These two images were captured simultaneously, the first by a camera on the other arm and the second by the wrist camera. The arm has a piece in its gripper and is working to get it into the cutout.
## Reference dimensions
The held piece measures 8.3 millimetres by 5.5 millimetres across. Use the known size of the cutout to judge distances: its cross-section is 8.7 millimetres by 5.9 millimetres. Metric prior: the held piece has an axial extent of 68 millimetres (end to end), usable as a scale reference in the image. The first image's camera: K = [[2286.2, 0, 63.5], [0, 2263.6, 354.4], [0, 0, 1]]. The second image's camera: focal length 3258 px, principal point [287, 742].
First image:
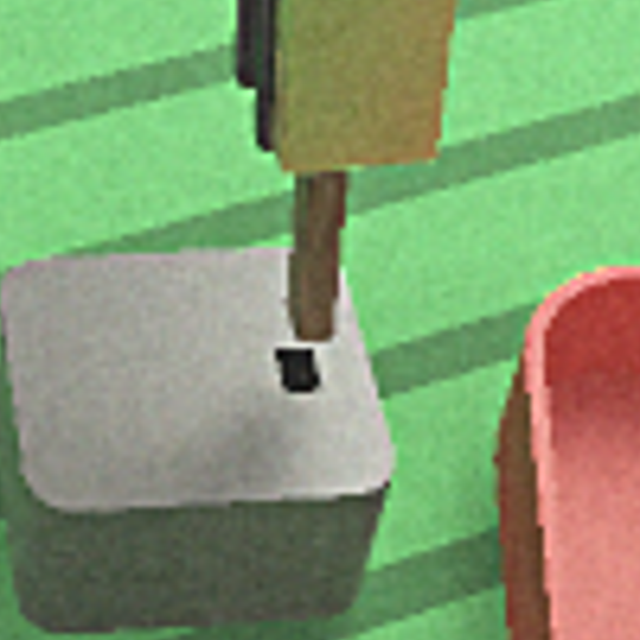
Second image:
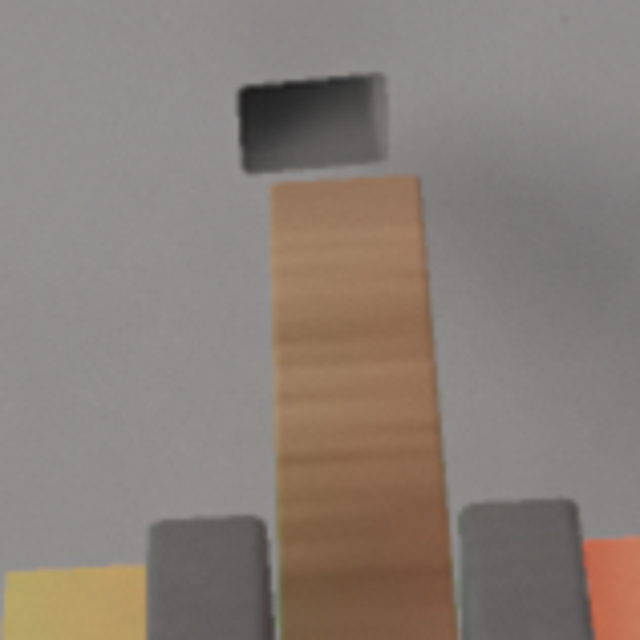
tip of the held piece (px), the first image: [309, 322]
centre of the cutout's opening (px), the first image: [298, 369]
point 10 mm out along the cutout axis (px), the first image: [307, 324]
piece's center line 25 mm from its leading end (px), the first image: [320, 189]
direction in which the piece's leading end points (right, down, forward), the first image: [0.02, 0.72, 0.69]
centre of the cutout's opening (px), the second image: [313, 124]
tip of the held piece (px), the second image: [346, 220]
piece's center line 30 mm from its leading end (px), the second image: [365, 570]
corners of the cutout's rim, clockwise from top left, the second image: [235, 86], [387, 71], [390, 161], [241, 175]
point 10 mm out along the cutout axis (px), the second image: [333, 211]
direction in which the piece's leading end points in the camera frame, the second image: [-0.02, -0.69, 0.73]
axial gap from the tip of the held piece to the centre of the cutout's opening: 11.1 mm
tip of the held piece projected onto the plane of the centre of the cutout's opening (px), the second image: [324, 123]
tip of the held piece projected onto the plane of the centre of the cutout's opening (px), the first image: [299, 372]

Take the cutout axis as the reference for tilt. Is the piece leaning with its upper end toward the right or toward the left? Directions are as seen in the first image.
Its upper end is leaning toward the left.

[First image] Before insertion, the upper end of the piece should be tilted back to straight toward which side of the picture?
Right

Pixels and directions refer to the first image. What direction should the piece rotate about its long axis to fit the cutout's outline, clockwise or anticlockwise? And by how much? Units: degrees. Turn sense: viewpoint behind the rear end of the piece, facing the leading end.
clockwise, 1°

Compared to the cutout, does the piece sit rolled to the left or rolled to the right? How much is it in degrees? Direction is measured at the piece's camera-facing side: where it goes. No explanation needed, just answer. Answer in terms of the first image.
right, 1°

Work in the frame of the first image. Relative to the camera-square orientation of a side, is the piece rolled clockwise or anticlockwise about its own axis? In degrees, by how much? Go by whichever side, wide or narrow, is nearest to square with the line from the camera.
Can't tell exactly from this view: probably between 17° clockwise and 20° anticlockwise. I'd look again from closer, or from another side.

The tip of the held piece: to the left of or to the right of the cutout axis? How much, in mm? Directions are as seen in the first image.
right, 0.2 mm

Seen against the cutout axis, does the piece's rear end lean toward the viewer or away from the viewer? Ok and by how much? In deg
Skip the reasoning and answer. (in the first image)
away, 3°

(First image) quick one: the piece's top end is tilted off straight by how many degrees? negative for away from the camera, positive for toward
-3°

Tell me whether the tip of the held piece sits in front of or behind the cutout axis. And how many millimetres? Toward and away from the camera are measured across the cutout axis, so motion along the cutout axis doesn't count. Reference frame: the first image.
in front, 0.6 mm

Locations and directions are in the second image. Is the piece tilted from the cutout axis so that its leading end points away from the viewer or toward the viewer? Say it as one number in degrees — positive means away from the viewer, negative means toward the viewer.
-3
